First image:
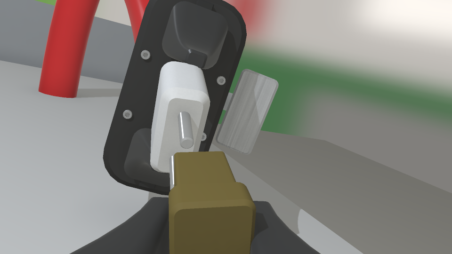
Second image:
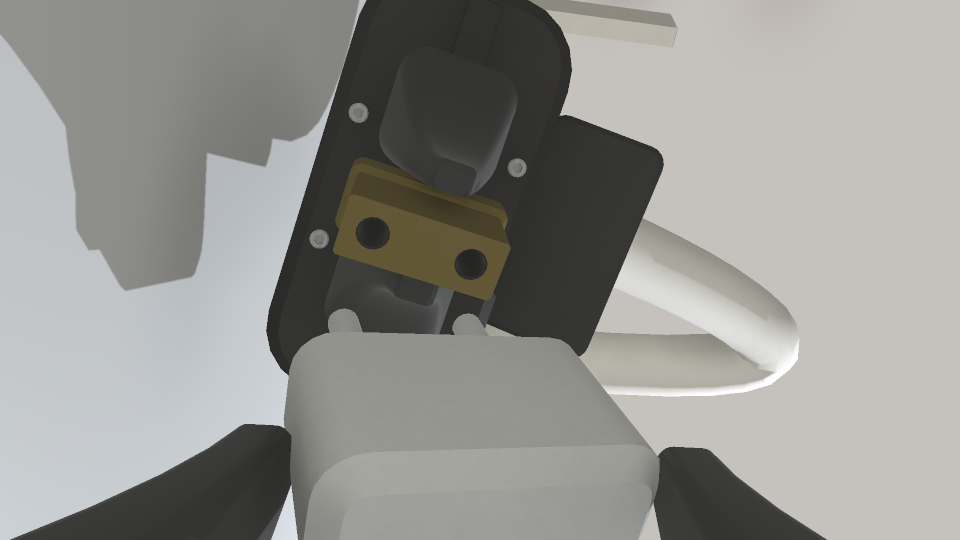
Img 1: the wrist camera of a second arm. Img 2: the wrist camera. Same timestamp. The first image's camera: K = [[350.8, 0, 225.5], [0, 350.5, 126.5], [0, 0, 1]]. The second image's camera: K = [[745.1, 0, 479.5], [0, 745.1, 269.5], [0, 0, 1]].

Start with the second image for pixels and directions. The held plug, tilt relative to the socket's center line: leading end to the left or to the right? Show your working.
Leading end at (405, 322)
30 mm back along its center line: (461, 445)
If it were straight, that would be at (401, 433)
The difference has a component of 60.4 px to the right
At about 8.79 px/mm, that's 60.4 / 8.79 = 6.9 mm
Its rear end leans asin(6.9 / 30) = 13° that way, so its leading end points to the left
Answer: left
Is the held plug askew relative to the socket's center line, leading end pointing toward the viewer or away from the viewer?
toward
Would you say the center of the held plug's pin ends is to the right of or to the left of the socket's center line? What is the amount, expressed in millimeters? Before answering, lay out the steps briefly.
Leading end at (405, 322), socket at (422, 249)
Gap along the axis ≈ 27.8 mm
Pushed straight in, it lands at (408, 260)
Its miss has a component of 14.0 px to the left
Scale that way ≈ 5.44 px/mm
Offset = 14.0 / 5.44 = 2.6 mm
Answer: left, 2.6 mm
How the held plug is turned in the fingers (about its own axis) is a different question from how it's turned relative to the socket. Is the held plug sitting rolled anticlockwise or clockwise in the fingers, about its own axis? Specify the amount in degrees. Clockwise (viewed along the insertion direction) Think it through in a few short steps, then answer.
Across its leading end, its midline runs from (328, 319) to (477, 324)
Square in the fingers, that would run from (327, 332) to (479, 313)
So it's rolled about 10° clockwise
Answer: clockwise, 10°
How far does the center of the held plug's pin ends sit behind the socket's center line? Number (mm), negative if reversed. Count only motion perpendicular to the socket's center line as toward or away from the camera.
2.2
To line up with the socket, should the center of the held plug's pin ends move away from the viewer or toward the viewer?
toward
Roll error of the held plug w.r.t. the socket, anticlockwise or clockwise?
anticlockwise
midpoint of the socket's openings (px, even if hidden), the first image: (198, 209)
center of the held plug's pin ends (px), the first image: (181, 167)
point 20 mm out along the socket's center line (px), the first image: (192, 173)
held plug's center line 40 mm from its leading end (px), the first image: (176, 106)
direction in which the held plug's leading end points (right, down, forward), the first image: [0.16, 0.54, -0.83]
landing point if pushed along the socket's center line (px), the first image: (187, 216)
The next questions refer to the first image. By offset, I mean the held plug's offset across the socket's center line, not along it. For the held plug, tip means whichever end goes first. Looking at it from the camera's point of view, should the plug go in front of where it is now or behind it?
front
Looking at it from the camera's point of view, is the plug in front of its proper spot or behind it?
behind
